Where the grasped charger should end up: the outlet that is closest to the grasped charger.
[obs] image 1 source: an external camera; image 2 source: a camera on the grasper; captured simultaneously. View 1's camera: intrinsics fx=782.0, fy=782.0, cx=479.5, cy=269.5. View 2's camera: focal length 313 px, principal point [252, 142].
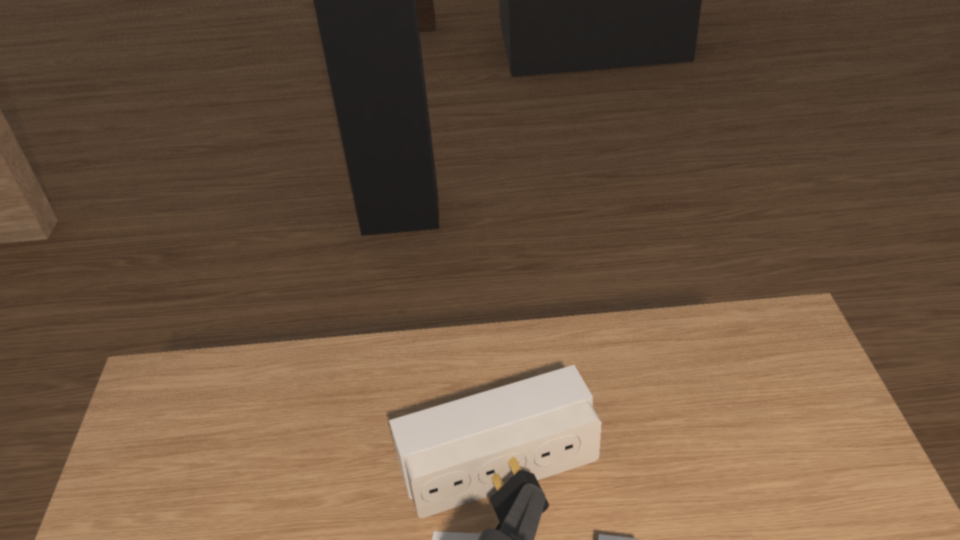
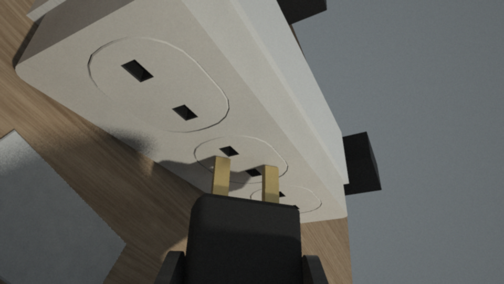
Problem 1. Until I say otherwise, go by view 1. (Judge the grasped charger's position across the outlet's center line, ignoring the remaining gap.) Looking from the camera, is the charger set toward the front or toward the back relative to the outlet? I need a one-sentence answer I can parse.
It is set toward the front.
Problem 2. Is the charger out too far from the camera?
No
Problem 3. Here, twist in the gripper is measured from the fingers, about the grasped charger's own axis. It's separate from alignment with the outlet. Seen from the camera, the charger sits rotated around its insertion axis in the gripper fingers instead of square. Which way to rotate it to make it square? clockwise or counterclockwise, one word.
counterclockwise
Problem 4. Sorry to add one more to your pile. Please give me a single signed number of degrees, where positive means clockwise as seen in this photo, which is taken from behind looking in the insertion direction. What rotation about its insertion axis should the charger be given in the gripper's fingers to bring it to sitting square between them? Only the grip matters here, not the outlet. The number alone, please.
-18
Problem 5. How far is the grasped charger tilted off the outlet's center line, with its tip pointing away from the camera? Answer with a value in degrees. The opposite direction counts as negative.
-1
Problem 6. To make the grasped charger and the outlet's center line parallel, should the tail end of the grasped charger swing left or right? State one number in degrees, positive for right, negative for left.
-1
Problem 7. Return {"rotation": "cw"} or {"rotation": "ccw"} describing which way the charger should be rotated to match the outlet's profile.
{"rotation": "cw"}
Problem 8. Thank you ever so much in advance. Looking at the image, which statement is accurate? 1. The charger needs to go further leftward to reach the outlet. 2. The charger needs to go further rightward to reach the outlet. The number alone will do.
1
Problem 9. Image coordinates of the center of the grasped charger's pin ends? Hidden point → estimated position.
[503, 467]
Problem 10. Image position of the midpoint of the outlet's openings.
[502, 468]
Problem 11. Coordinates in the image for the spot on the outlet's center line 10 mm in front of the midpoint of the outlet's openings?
[506, 477]
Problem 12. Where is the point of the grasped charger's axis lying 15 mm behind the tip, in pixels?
[509, 481]
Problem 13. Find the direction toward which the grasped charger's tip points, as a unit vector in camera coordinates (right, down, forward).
[-0.34, -0.61, 0.72]
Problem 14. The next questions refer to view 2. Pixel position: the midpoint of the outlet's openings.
[242, 162]
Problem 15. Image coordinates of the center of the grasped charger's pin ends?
[246, 163]
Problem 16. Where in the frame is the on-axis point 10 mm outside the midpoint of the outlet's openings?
[241, 184]
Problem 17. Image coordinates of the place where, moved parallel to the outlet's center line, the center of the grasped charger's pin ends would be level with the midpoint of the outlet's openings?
[246, 162]
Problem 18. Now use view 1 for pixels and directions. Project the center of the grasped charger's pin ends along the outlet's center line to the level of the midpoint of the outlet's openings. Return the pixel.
[503, 467]
